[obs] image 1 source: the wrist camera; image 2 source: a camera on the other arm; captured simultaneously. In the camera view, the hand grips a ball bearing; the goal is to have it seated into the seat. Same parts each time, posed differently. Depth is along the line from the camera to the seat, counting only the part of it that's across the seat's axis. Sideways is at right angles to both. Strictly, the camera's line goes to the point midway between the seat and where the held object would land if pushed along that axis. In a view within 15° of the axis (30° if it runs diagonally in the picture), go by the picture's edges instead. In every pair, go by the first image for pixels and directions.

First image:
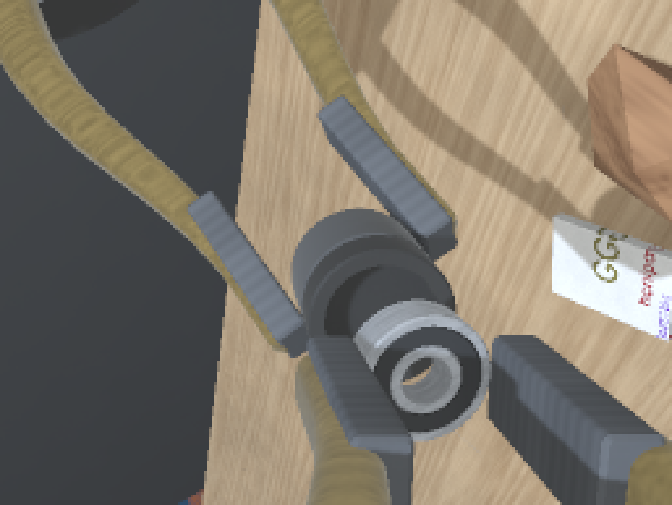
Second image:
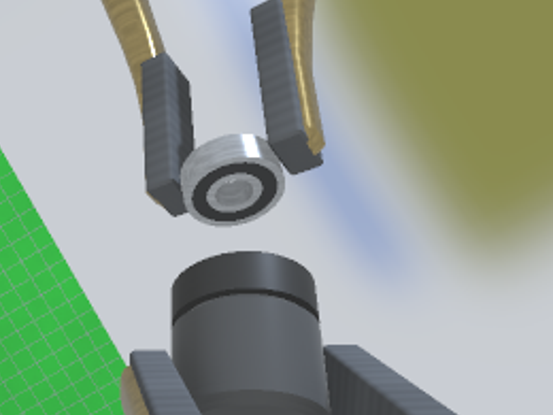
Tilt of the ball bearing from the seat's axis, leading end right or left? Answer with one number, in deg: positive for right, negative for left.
-7
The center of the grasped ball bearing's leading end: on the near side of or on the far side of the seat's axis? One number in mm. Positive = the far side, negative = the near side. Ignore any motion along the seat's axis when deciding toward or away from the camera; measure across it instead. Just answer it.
-1.7
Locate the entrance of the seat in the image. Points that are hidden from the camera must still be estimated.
(382, 320)
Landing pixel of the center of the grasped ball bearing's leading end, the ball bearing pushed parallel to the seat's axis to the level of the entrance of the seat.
(379, 309)
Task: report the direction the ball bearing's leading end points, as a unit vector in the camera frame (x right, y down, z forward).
[-0.13, -0.31, 0.94]

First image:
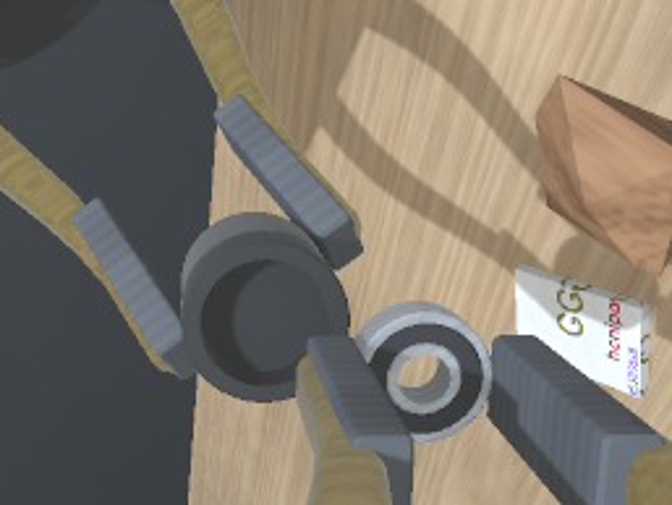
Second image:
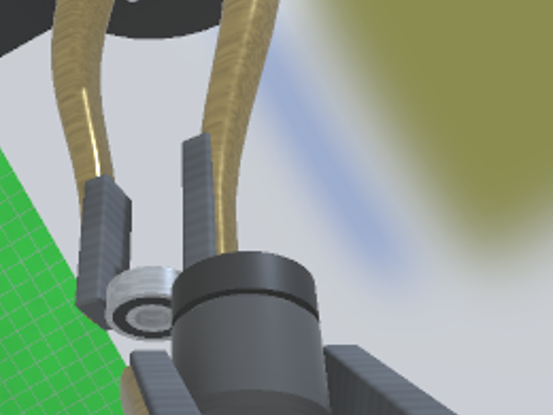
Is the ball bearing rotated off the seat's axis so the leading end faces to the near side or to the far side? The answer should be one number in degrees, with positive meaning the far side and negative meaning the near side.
0
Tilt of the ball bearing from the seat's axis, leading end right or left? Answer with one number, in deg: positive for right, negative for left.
0
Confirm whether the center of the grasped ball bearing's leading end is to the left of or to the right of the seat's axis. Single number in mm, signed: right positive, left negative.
13.9
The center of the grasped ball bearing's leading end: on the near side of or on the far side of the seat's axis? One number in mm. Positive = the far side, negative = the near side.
12.9
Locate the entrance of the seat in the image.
(265, 323)
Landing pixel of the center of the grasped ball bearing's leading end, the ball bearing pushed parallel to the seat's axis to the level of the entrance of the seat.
(408, 357)
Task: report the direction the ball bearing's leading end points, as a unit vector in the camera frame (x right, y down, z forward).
[0.00, -0.22, 0.97]

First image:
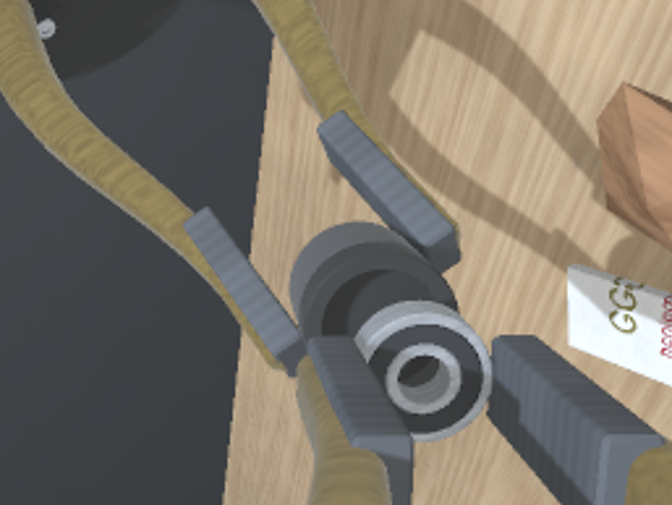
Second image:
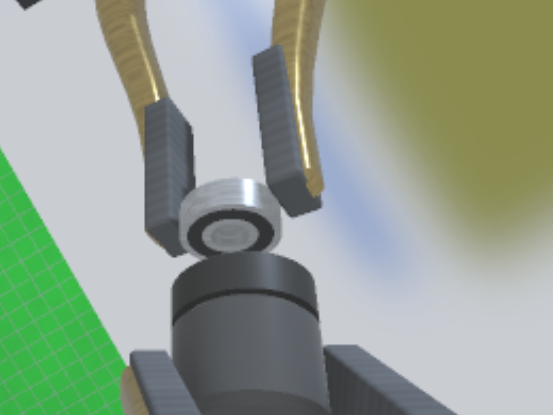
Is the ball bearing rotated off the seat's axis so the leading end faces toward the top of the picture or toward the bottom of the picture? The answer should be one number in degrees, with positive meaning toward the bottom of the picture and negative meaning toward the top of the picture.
-1
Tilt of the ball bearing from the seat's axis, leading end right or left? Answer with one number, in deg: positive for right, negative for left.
1
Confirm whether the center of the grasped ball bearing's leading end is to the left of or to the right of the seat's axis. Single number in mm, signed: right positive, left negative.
1.8
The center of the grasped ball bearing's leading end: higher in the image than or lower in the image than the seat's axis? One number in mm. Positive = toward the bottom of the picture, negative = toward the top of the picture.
0.9
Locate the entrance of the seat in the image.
(382, 328)
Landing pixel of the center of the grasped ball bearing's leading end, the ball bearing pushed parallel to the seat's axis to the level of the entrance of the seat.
(394, 334)
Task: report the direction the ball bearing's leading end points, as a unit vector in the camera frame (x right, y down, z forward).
[0.04, -0.25, 0.97]

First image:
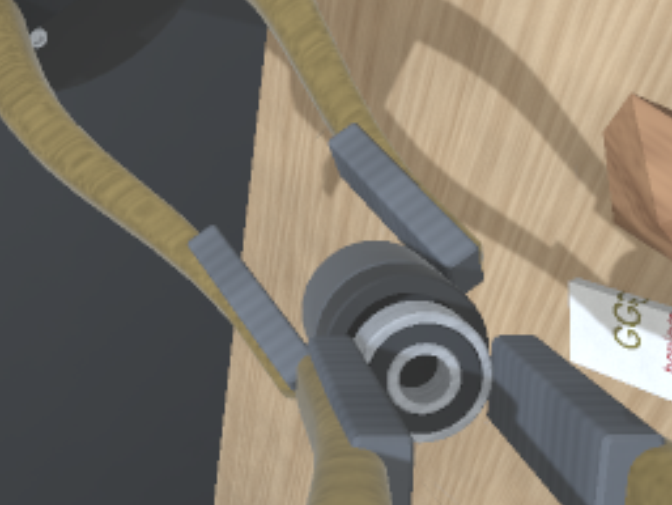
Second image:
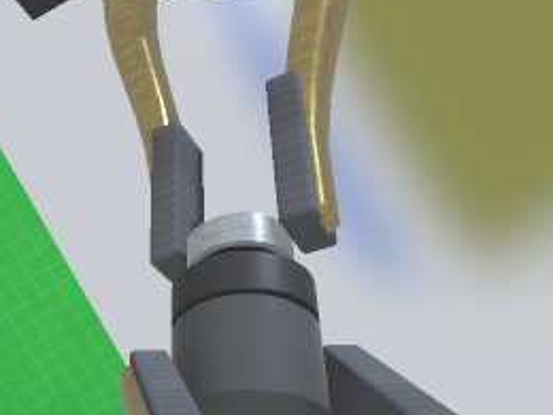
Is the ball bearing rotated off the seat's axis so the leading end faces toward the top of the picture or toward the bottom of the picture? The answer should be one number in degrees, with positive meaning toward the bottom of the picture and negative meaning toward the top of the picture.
0
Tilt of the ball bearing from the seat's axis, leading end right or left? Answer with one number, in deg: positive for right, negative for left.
0
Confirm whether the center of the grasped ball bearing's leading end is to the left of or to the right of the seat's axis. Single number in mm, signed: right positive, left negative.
0.0
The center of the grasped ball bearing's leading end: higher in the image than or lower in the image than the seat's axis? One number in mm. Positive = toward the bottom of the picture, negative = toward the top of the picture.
0.0
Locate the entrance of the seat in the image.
(406, 355)
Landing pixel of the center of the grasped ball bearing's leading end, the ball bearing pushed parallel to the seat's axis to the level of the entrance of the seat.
(406, 355)
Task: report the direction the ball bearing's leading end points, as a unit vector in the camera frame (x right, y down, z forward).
[0.00, -0.22, 0.97]

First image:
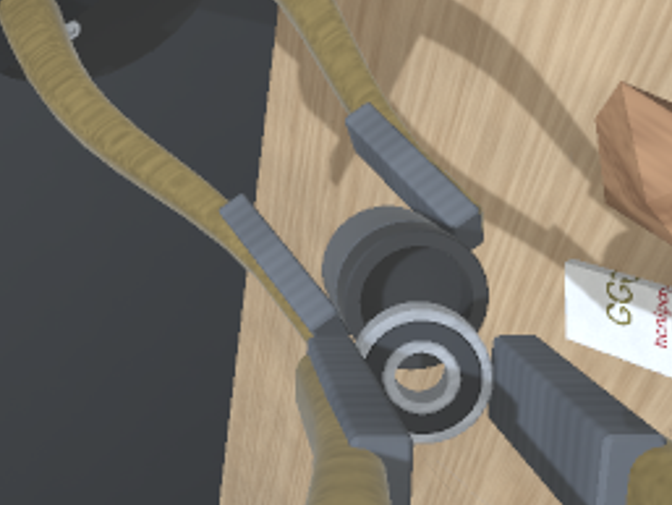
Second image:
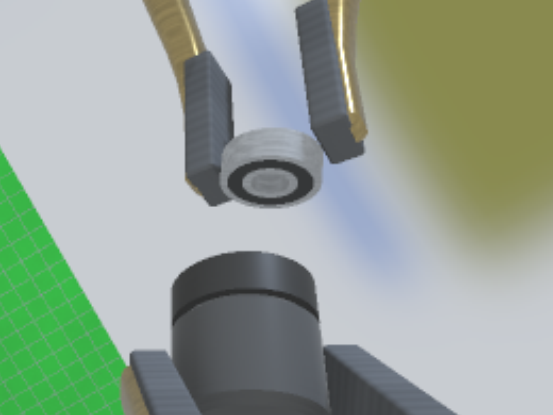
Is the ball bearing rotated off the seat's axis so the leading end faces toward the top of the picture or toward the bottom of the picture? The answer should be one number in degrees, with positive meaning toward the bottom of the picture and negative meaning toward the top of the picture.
5
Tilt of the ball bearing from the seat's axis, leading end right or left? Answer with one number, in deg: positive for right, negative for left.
10
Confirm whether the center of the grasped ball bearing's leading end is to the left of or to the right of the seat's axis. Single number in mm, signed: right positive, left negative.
-5.0
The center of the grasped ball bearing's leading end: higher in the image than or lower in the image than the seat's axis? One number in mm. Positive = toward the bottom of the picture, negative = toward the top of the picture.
2.7
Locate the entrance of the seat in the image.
(416, 301)
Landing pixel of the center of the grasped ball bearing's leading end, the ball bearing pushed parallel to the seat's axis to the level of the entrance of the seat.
(382, 318)
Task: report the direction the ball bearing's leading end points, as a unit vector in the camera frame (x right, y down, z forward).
[0.17, -0.14, 0.97]

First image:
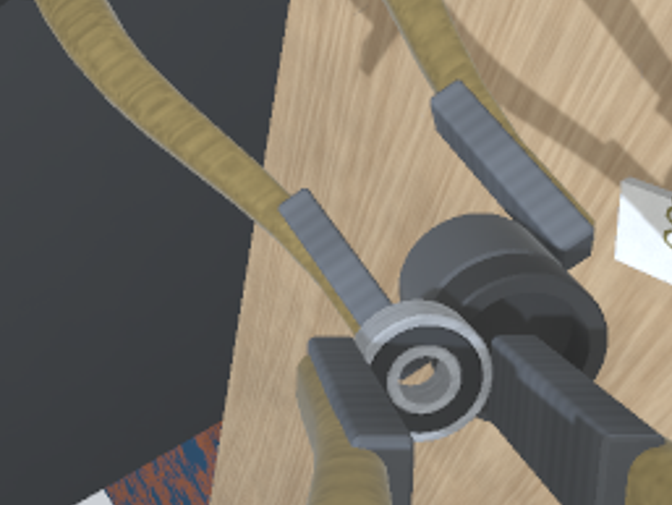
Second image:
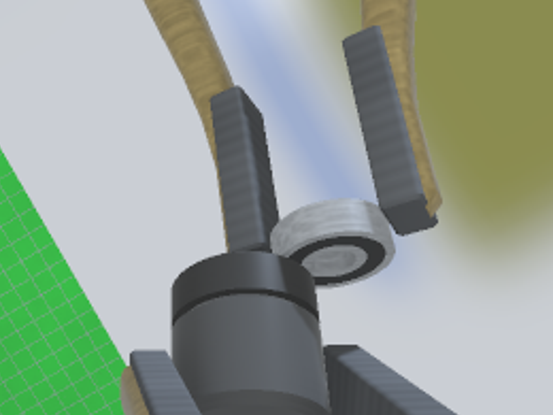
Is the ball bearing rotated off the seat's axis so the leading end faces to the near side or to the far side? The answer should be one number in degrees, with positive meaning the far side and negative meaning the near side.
5
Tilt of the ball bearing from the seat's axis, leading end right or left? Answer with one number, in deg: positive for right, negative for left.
-4
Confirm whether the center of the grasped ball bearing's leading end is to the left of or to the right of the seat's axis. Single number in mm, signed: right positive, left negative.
-12.2
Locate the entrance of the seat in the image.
(522, 352)
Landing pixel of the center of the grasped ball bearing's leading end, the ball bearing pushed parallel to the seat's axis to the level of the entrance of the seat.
(410, 358)
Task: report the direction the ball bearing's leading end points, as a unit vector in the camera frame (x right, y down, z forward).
[-0.02, -0.29, 0.96]
